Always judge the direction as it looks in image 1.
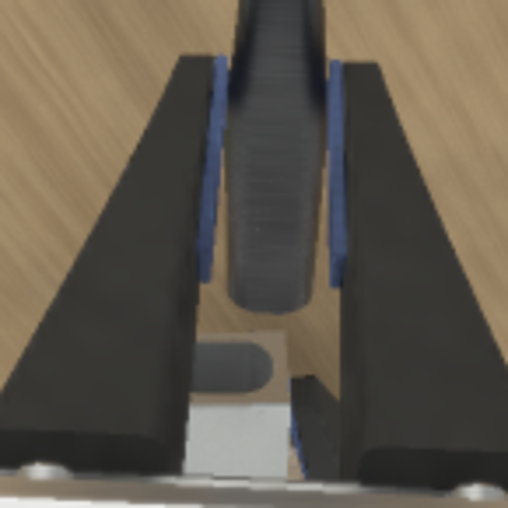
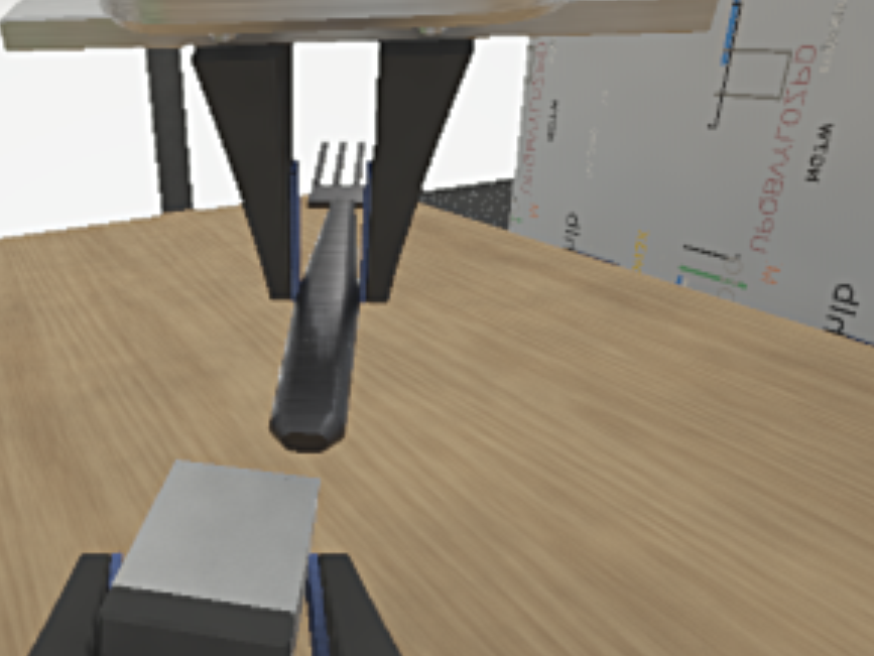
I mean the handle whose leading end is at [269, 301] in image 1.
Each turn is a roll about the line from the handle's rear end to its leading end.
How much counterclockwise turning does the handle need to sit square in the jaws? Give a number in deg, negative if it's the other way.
0
